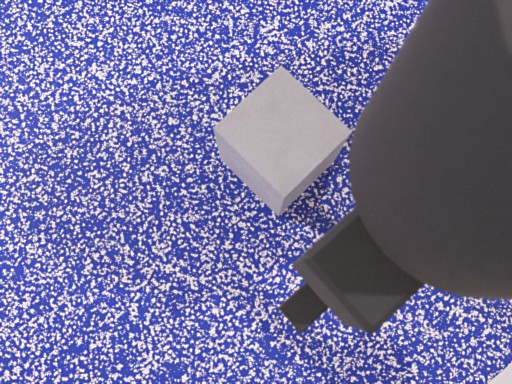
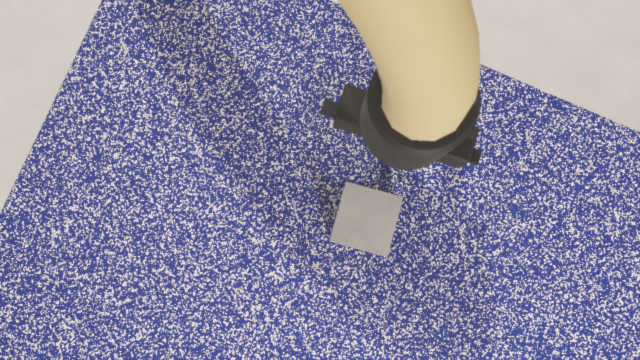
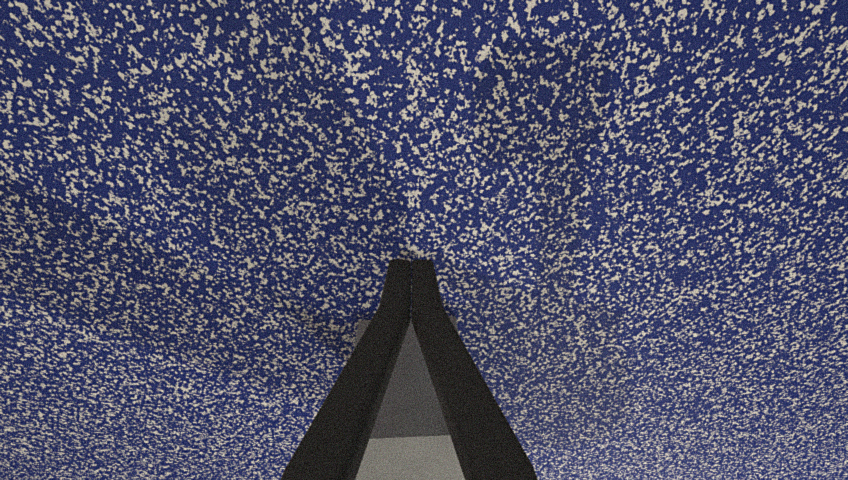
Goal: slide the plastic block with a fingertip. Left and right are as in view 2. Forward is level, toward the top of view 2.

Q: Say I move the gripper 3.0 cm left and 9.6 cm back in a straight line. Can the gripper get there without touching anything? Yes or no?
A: No
